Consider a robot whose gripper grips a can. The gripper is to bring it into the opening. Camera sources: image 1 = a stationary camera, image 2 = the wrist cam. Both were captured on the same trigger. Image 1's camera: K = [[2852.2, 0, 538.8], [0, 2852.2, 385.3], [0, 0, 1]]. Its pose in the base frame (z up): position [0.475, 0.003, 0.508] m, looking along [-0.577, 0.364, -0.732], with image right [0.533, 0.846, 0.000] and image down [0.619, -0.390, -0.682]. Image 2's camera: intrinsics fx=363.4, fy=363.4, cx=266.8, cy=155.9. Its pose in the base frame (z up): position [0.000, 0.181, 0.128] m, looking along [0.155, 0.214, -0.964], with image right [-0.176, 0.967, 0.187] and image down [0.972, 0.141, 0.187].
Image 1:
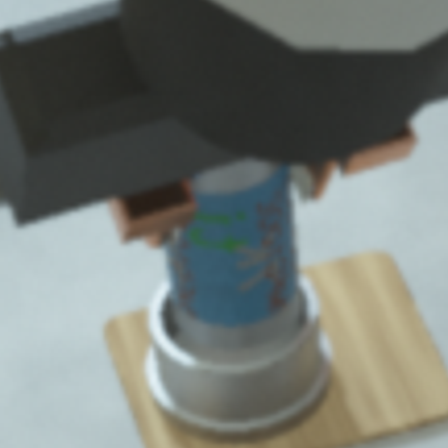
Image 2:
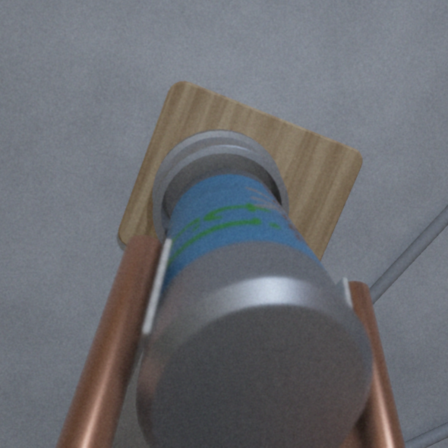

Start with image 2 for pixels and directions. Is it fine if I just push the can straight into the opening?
Yes. It's lined up and straight, so push it straight in.
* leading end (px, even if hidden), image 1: (238, 309)
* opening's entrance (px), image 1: (233, 310)
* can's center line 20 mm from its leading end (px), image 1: (231, 248)
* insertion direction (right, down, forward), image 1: [0.00, 0.68, 0.73]
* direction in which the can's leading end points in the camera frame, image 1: [0.00, 0.68, 0.73]
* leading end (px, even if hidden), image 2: (225, 217)
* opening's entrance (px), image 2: (223, 212)
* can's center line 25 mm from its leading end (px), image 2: (233, 255)
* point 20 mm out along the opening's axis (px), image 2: (229, 240)
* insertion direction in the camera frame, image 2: [-0.19, -0.19, 0.96]
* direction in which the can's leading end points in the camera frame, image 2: [-0.19, -0.19, 0.96]
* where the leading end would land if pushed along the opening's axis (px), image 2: (224, 215)
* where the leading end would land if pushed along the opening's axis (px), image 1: (238, 312)
